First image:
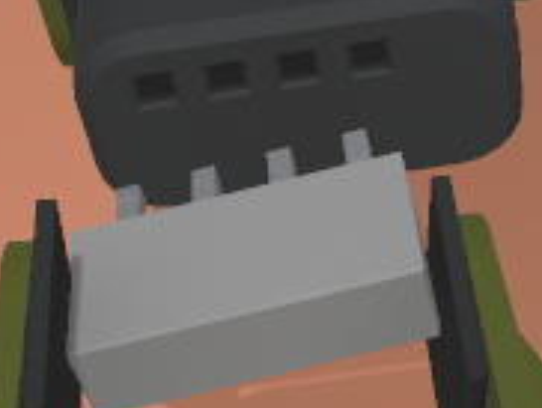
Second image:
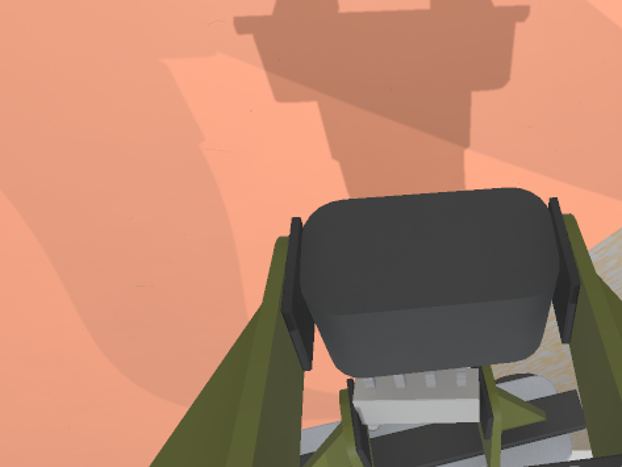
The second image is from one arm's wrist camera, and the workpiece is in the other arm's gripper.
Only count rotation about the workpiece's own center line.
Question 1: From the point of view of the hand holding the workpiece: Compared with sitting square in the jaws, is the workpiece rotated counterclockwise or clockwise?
counterclockwise
